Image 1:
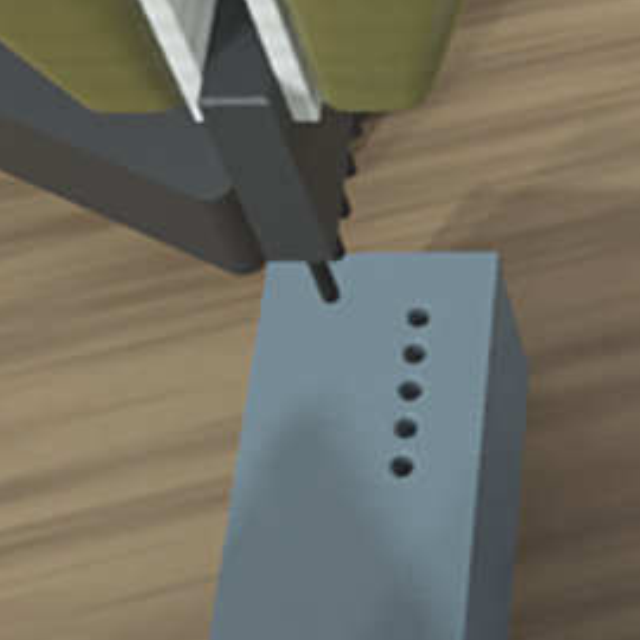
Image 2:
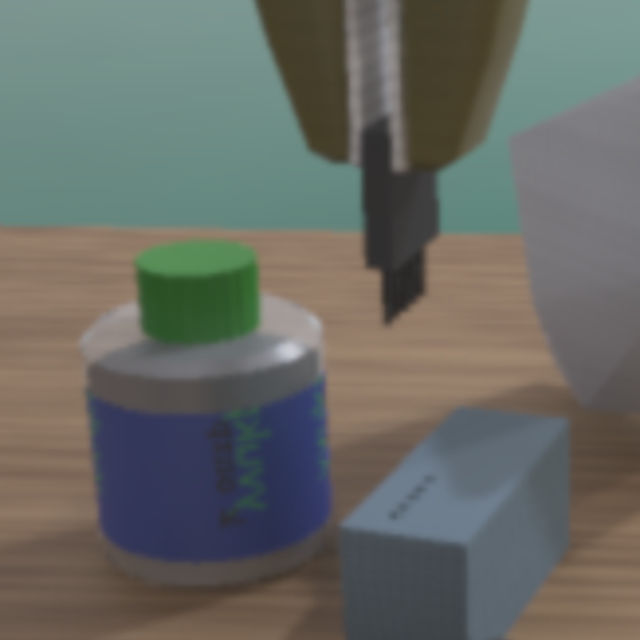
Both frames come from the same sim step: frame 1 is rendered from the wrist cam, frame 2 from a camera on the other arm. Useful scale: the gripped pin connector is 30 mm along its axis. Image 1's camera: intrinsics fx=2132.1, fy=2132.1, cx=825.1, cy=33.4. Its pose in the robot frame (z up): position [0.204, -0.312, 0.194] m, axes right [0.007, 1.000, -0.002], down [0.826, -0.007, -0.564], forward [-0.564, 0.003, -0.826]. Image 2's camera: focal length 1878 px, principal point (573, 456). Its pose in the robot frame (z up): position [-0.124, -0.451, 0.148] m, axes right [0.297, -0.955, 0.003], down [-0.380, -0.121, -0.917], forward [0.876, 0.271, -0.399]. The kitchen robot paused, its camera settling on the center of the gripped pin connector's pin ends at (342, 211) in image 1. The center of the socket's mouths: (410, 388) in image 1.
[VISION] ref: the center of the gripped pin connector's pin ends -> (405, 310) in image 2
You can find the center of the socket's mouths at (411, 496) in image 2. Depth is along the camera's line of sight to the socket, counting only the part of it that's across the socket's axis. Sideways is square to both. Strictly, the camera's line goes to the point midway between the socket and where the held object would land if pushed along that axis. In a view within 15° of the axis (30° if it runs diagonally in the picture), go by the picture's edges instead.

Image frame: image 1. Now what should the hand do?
It's lined up and straight, so guide it straight in.
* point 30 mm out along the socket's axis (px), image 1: (345, 218)
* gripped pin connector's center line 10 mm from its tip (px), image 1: (316, 141)
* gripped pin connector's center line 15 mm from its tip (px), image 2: (401, 214)
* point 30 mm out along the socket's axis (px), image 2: (405, 317)
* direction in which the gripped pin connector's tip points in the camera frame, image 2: [0.00, 0.92, 0.40]
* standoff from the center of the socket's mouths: 31 mm
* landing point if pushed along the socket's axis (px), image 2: (411, 496)
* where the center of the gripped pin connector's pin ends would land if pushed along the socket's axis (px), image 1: (410, 389)
